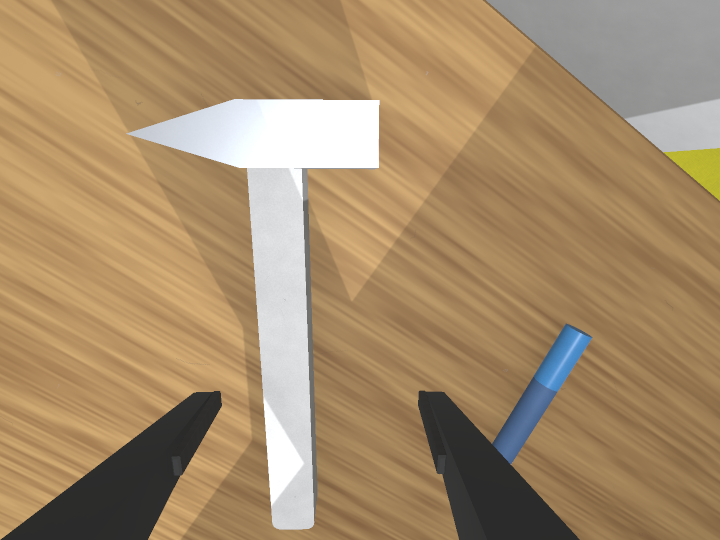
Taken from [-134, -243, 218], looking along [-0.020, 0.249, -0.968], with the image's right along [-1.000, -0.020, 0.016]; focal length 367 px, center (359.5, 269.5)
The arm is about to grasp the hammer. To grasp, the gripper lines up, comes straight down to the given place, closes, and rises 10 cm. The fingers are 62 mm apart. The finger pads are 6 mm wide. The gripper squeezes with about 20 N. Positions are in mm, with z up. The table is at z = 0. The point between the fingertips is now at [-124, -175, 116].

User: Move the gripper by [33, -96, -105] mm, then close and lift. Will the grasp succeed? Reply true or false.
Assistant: false

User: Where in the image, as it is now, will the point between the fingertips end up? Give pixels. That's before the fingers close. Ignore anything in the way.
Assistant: [273, 119]

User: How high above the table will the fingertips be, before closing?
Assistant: 10 mm

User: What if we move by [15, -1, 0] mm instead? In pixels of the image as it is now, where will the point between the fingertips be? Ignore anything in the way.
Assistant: [272, 395]

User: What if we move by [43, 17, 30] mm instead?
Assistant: [132, 528]

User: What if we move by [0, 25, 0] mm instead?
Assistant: [320, 465]

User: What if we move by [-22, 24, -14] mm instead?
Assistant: [384, 433]

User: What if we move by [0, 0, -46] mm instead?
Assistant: [330, 336]

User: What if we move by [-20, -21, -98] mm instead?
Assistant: [371, 262]

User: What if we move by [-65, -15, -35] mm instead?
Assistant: [490, 314]
